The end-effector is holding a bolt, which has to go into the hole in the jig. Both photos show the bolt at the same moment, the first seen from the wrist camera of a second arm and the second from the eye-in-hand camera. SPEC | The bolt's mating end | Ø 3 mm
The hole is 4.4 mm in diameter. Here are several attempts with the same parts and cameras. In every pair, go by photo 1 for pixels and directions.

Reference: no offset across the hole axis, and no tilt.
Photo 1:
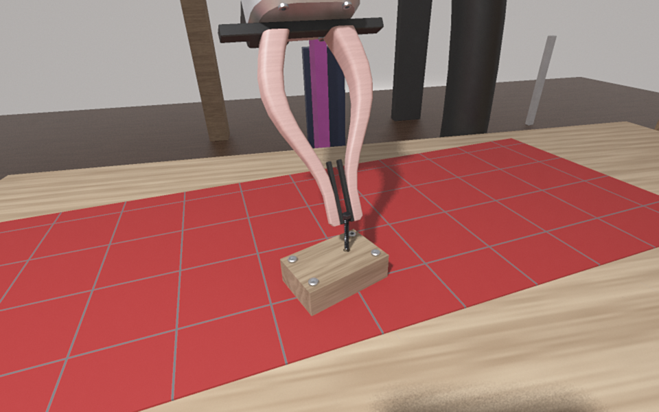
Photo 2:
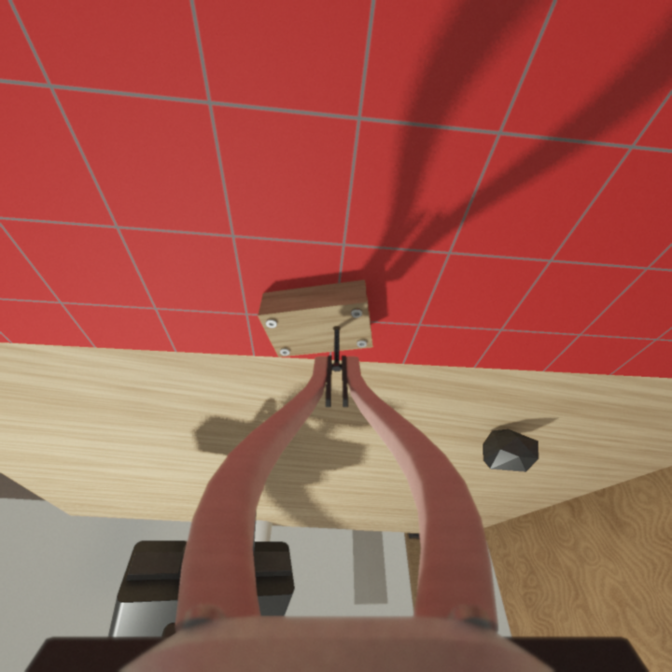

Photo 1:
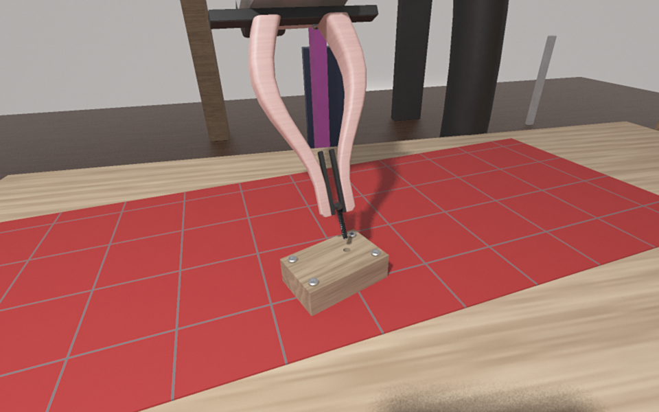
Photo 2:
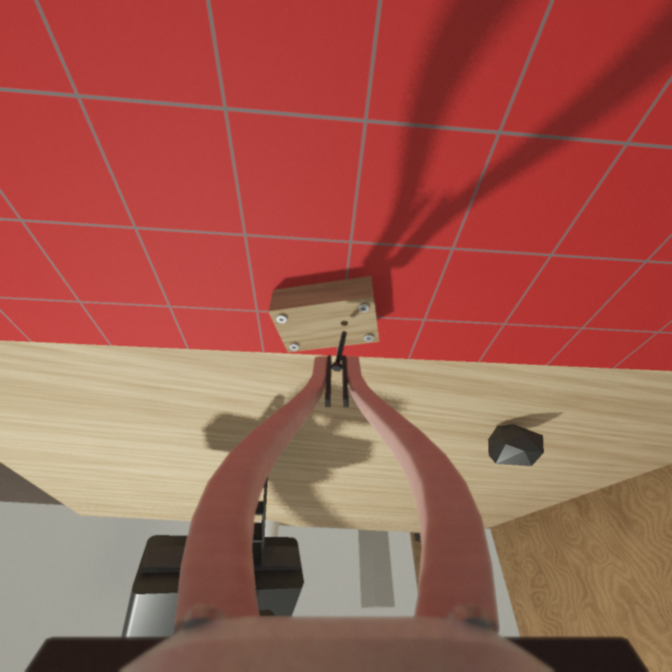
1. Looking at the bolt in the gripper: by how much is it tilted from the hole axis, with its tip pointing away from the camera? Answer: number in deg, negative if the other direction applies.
2
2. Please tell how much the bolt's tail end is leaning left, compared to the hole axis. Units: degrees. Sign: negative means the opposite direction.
10
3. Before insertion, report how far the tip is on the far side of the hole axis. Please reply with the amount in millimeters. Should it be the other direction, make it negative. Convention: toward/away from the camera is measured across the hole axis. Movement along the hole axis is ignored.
1
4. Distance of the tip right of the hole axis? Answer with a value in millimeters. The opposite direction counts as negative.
-1
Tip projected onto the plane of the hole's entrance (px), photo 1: (345, 248)

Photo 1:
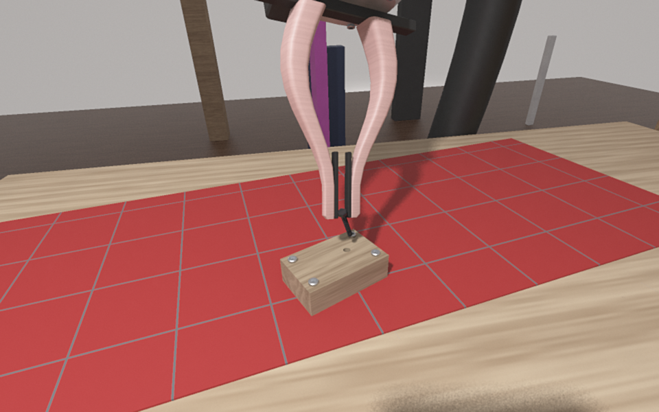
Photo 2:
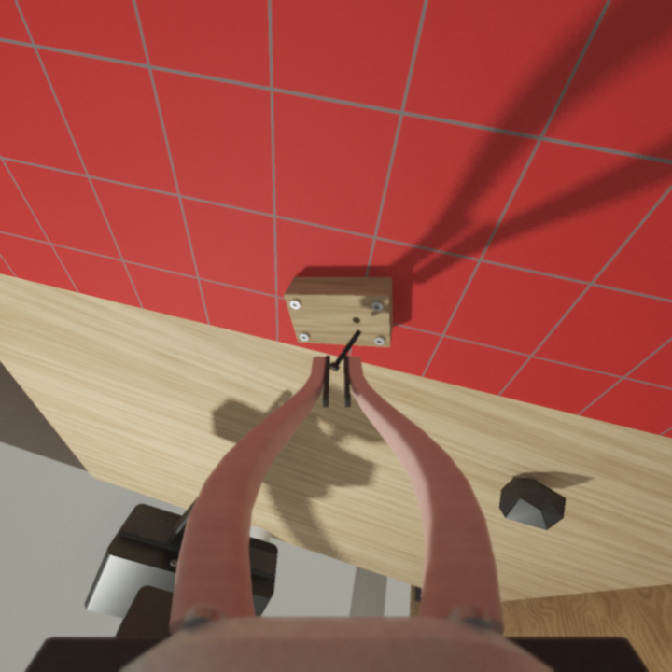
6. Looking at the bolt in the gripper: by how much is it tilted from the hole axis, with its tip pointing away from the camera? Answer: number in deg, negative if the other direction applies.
23
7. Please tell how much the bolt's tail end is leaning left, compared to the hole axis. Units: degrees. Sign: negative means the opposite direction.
11
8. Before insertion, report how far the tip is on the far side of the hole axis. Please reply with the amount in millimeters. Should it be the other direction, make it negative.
3
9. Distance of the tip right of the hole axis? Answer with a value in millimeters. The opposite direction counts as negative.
2
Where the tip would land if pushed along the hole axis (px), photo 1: (350, 247)

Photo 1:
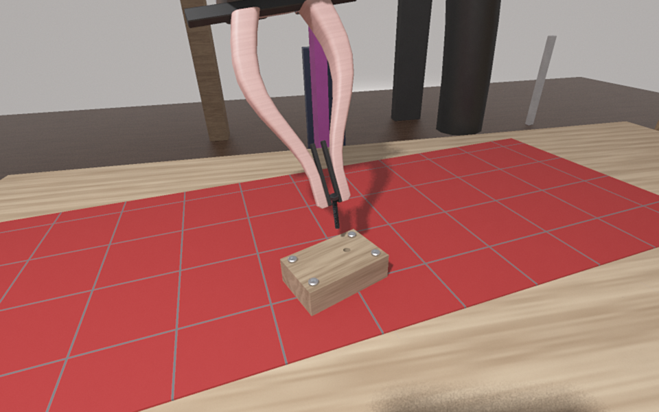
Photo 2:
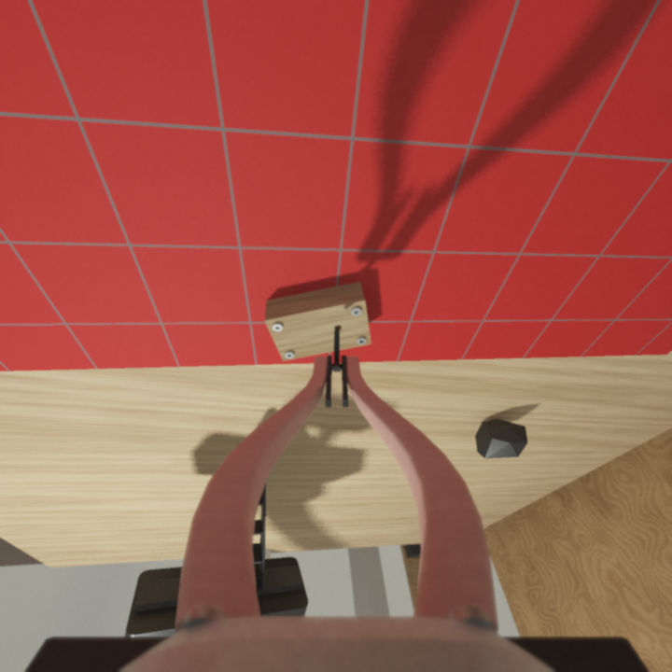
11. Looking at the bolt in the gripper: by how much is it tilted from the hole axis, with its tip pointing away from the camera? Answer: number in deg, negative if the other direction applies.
6
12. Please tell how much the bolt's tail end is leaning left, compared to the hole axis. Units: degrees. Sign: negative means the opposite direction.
4
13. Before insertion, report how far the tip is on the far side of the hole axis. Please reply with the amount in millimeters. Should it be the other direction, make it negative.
7
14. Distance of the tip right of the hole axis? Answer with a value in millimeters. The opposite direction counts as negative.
-6
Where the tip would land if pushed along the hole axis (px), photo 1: (337, 242)

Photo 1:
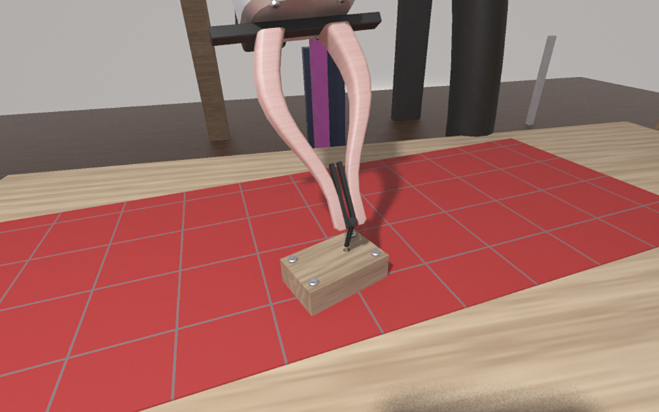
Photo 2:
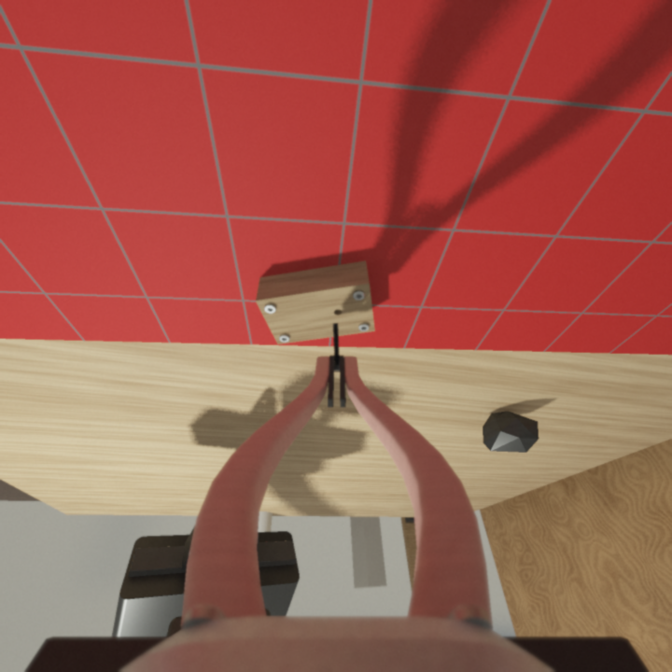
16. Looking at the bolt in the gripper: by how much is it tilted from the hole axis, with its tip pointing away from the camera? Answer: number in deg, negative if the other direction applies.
18
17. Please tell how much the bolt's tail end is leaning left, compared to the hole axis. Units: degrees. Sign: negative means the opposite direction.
-9
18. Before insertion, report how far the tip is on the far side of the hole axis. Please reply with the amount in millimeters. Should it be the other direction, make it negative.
-3
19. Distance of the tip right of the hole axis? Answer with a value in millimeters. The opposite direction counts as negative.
0
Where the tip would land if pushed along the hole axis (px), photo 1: (346, 252)

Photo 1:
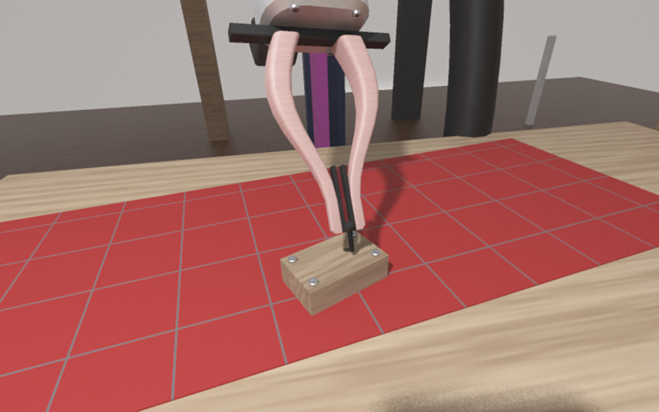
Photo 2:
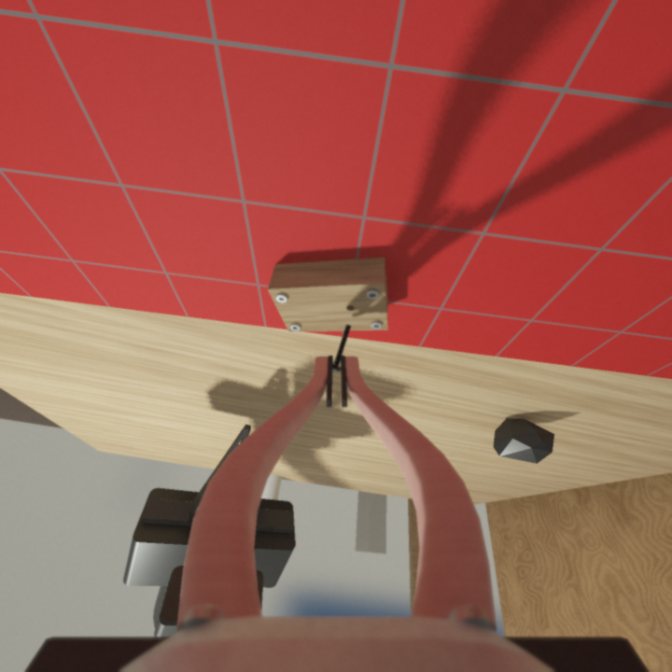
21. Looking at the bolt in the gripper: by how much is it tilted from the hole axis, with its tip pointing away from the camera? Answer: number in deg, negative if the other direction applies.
18
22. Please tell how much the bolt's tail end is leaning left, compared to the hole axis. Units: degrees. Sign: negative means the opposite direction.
4
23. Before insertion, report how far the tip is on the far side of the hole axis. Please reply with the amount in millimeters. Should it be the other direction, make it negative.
-7
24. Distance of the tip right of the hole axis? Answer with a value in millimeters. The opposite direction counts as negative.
3
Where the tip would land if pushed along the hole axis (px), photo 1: (352, 257)
